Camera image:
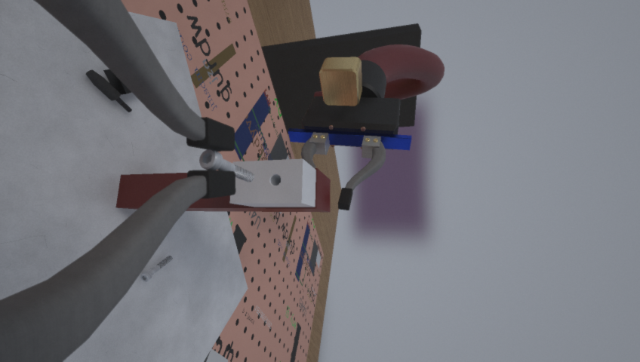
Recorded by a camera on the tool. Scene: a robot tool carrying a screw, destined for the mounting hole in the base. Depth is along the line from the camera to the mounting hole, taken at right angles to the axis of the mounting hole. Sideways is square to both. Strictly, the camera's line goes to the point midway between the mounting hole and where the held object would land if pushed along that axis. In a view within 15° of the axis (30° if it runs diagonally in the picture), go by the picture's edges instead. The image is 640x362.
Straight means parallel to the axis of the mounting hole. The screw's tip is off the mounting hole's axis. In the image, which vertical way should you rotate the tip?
Up

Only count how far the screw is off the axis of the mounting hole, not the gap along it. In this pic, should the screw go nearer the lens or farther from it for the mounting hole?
Nearer

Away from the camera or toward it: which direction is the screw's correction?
Toward the camera.

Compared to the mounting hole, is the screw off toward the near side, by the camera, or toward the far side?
Toward the far side, 3.0 mm.

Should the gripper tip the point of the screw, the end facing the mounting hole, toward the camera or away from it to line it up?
Away from it

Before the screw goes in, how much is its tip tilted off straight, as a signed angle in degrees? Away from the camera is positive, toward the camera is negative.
-4.1°

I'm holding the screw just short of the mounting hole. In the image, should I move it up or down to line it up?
up

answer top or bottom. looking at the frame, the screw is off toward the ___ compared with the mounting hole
bottom
